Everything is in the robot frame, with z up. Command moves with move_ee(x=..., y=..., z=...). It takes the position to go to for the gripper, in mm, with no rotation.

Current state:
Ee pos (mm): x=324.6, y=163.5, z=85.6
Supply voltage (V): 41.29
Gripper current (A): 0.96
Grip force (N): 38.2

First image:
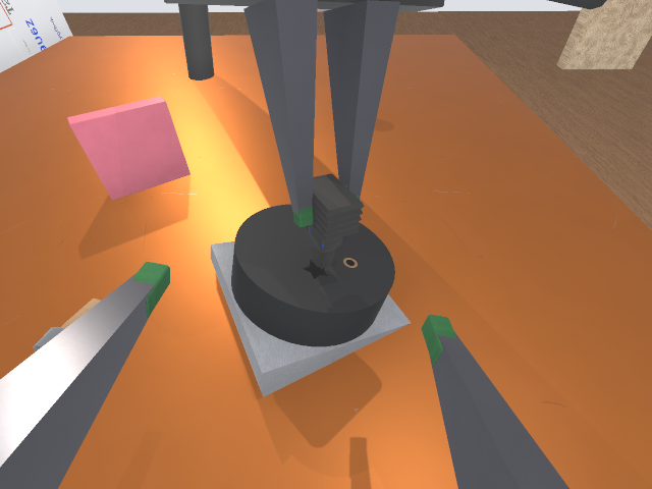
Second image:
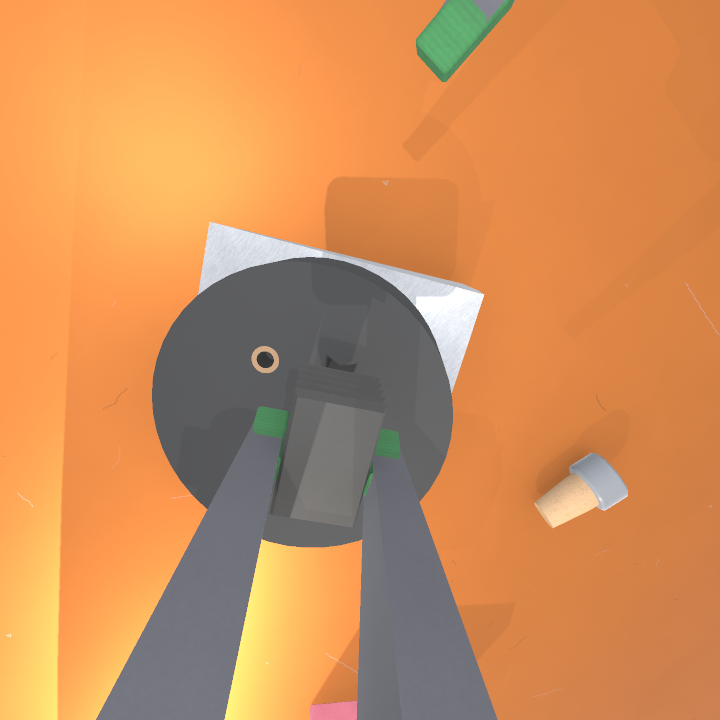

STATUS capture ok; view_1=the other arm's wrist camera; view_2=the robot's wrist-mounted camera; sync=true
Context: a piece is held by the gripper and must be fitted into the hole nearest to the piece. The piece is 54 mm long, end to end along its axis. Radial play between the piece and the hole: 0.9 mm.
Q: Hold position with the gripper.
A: move_ee(x=324.6, y=163.5, z=85.6)
